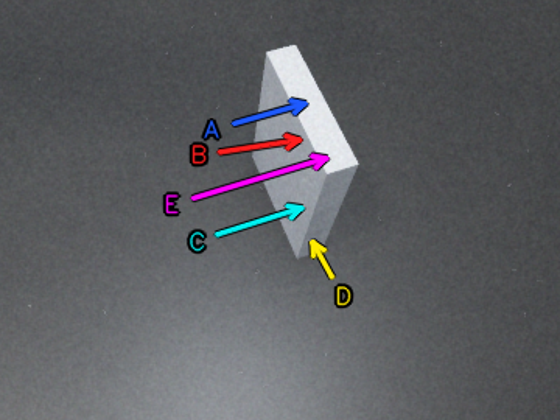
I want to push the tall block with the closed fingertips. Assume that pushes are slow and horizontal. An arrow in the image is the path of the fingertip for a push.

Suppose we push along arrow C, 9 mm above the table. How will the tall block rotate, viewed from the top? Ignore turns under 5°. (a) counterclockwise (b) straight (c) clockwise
a

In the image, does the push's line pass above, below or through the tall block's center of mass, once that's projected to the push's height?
Below it

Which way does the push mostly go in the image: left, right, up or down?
right

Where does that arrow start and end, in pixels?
From [217, 234] to [301, 208]
